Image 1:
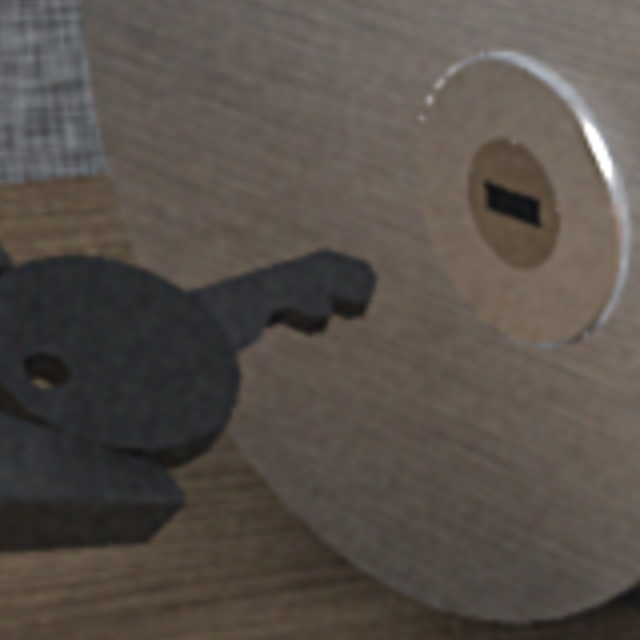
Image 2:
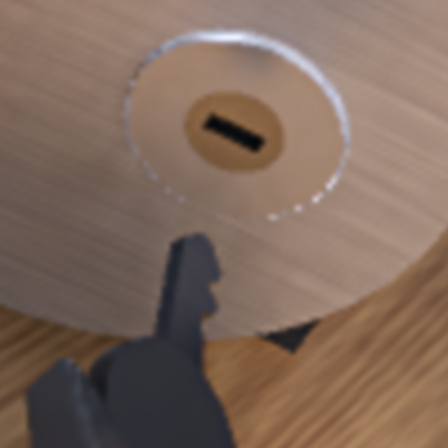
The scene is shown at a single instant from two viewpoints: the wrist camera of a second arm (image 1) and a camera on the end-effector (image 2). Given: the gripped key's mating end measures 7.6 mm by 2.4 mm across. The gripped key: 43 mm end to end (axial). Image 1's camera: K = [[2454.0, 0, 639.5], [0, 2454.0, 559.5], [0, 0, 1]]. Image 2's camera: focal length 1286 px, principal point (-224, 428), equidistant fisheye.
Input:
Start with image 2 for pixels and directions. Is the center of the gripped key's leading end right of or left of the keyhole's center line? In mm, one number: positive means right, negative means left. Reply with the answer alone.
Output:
-0.5

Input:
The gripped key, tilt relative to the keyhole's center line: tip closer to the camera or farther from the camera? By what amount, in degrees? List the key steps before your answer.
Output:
If it were straight, the gripped key would be seen about 44° from end-on
It's seen about 43° from end-on
Its tail end leans 44 - 43 = 1° closer to the camera, so its tip points farther from the camera
Answer: farther, 1 degree

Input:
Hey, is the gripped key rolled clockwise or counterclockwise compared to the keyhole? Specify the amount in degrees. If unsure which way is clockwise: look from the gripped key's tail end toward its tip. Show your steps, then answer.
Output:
Across its tip, its midline runs from (192, 245) to (207, 238)
Matched to the keyhole, that would run from (196, 248) to (203, 235)
So it's rolled about 29° clockwise
Answer: clockwise, 29 degrees
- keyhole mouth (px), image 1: (513, 204)
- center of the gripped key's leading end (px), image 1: (367, 276)
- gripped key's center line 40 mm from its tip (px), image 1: (29, 387)
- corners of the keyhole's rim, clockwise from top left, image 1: (485, 180), (541, 200), (541, 228), (485, 208)
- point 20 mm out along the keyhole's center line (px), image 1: (359, 254)
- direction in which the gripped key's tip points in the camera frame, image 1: [0.64, -0.32, 0.70]
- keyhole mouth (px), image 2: (234, 132)
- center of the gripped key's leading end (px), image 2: (199, 242)
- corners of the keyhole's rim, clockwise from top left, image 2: (210, 111), (267, 138), (257, 153), (202, 127)
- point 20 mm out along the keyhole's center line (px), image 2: (206, 234)
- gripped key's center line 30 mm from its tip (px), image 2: (167, 432)
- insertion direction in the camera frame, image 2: [0.40, -0.76, 0.51]
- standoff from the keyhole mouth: 19.1 mm
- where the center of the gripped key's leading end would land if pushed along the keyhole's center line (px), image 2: (226, 145)
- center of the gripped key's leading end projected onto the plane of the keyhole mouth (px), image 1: (513, 228)

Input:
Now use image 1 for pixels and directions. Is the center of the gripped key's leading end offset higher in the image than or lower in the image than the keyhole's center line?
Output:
lower
